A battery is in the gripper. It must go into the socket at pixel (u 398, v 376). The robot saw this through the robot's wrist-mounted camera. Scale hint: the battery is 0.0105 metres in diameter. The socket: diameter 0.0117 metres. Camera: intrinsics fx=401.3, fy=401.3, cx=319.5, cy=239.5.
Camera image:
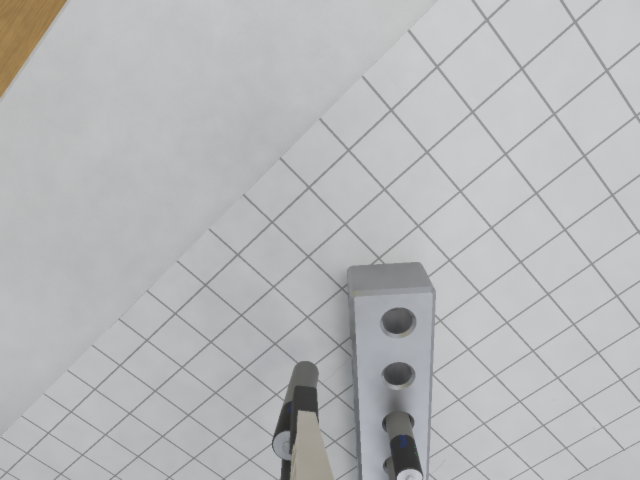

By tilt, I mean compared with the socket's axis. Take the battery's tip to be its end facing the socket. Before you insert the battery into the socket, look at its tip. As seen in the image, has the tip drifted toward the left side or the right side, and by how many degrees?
The right side, 2 degrees
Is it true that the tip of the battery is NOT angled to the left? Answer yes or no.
yes
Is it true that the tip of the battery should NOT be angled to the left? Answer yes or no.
no
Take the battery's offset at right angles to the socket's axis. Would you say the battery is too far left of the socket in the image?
Yes
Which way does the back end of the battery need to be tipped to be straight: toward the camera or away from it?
The back end needs to be tipped away from the camera.
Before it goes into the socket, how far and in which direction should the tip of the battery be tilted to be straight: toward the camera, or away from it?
12° toward the camera
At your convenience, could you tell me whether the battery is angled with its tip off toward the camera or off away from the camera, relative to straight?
Away
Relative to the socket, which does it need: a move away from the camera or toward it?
away
